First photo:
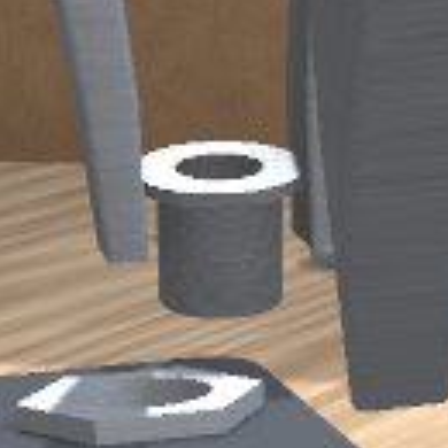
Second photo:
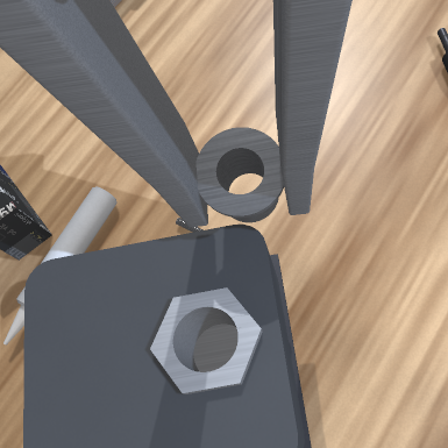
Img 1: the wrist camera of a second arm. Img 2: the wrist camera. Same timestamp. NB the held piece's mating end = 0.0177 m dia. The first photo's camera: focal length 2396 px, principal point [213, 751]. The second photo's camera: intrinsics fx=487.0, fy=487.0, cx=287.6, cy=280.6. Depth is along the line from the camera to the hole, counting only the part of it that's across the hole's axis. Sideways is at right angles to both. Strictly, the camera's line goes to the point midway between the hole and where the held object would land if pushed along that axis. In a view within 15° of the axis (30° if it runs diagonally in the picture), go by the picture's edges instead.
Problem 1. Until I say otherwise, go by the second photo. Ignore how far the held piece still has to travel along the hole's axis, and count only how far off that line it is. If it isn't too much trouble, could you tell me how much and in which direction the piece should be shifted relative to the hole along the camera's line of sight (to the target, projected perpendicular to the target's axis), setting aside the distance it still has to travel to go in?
30.6 mm toward the camera
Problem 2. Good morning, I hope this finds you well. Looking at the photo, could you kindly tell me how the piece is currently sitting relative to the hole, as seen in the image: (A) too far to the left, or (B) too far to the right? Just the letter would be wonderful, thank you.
B
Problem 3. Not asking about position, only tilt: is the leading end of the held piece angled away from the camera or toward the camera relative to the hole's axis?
away
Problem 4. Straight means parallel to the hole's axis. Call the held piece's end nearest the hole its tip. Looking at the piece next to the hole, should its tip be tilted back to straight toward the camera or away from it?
Its tip should be tilted back toward the camera.
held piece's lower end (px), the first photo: [221, 297]
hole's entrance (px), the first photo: [140, 392]
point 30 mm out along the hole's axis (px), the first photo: [123, 149]
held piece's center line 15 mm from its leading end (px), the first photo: [219, 194]
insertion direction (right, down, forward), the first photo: [0.06, 0.94, 0.35]
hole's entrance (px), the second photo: [205, 338]
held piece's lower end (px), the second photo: [249, 193]
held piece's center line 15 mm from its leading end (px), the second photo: [242, 176]
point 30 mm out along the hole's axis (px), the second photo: [172, 312]
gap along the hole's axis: 4.1 mm
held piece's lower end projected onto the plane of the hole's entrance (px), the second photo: [251, 200]
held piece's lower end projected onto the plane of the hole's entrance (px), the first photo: [222, 325]
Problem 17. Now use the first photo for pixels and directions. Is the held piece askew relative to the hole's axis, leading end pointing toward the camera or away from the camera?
away
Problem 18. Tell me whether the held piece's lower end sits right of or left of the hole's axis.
right
